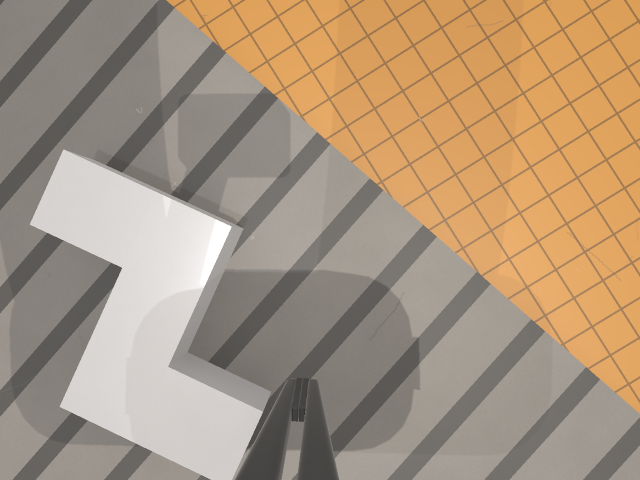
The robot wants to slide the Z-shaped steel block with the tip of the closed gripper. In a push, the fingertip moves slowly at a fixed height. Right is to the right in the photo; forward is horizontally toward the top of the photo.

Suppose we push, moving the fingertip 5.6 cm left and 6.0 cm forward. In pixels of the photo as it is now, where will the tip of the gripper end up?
[138, 206]

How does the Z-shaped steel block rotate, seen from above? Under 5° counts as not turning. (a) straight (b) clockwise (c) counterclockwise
c

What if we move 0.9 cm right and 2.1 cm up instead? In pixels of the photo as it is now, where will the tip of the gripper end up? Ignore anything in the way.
[328, 409]

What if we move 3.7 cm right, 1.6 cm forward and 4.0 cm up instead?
[444, 374]
